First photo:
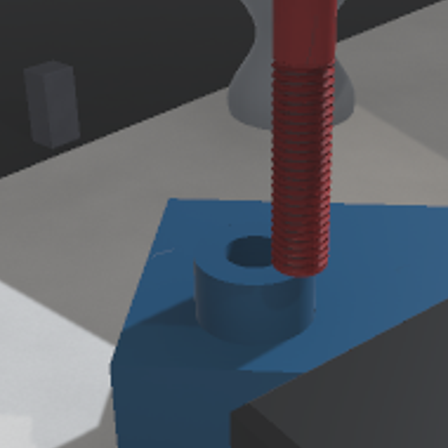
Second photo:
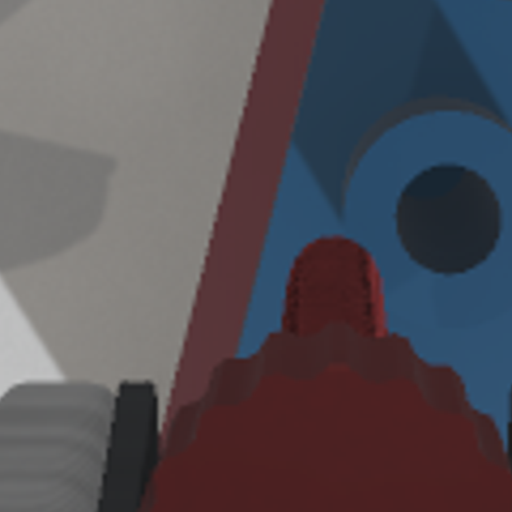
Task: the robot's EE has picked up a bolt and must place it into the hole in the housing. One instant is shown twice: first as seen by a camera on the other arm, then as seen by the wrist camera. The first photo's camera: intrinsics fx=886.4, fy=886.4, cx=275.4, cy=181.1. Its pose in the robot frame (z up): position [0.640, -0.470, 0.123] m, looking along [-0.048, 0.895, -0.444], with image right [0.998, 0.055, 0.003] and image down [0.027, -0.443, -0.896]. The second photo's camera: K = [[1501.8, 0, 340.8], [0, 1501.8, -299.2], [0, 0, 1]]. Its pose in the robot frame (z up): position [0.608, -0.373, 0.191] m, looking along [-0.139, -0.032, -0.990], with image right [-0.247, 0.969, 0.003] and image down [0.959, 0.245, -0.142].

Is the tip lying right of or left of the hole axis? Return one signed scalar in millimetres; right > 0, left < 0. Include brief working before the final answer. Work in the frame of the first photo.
Tip at x=299, y=263, hole at x=255, y=251
Gap along the axis ≈ 3.4 mm
Pushed straight in, it lands at x=299, y=284
Its miss has a component of 44.5 px right
Scale that way ≈ 6.96 px/mm
Offset = 44.5 / 6.96 = 6.4 mm
Final answer: 6.4

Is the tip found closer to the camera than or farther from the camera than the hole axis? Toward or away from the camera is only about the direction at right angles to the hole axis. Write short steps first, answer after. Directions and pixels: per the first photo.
Tip at x=299, y=263, hole at x=255, y=251
Gap along the axis ≈ 3.4 mm
Pushed straight in, it lands at x=299, y=284
Its miss has a component of 32.7 px closer to the camera
Scale that way ≈ 3.69 px/mm
Offset = 32.7 / 3.69 = 8.9 mm
Final answer: closer
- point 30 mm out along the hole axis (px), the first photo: x=253, y=57
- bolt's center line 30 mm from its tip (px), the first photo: x=303, y=53
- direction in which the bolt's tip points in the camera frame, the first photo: [0.00, 0.90, 0.44]
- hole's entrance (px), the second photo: x=448, y=219
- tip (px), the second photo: x=334, y=283
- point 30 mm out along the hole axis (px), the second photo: x=481, y=307
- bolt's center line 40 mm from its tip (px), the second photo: x=333, y=449
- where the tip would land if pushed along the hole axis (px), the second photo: x=334, y=273

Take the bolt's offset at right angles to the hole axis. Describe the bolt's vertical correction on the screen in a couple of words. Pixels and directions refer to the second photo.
Move it up

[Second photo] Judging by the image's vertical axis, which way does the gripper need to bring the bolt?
Up
